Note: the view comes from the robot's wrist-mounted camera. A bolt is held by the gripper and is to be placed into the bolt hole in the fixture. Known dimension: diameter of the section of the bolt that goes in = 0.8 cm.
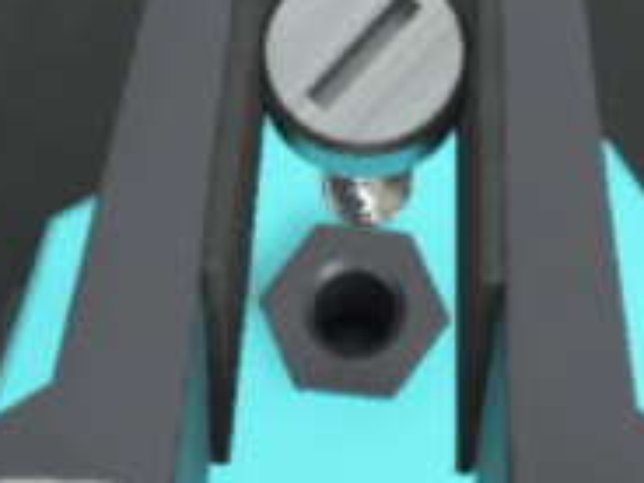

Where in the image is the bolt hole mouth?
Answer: (354, 307)
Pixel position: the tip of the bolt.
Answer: (366, 186)
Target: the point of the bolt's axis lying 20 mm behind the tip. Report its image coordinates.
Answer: (365, 109)
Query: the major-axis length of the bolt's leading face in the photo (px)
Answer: 89
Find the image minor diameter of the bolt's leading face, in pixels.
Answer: 84
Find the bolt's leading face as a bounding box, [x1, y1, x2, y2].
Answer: [322, 143, 411, 228]
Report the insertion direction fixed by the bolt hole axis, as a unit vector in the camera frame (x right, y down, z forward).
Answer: [-0.07, 0.40, 0.92]
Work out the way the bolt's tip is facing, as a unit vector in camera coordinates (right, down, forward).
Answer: [-0.04, 0.36, 0.93]
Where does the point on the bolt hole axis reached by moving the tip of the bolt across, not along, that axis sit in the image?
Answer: (360, 176)
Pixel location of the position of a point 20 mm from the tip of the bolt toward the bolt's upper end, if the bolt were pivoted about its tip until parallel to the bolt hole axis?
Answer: (371, 100)
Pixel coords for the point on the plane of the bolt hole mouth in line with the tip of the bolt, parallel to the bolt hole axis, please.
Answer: (359, 315)
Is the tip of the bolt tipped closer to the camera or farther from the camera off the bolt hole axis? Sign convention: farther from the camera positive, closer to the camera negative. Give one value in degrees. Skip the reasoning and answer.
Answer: 2
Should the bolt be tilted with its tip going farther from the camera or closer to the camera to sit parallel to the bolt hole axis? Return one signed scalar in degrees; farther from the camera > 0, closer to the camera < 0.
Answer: -2
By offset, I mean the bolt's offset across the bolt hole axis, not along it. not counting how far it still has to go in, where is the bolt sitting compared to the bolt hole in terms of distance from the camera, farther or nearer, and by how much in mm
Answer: nearer, 1 mm
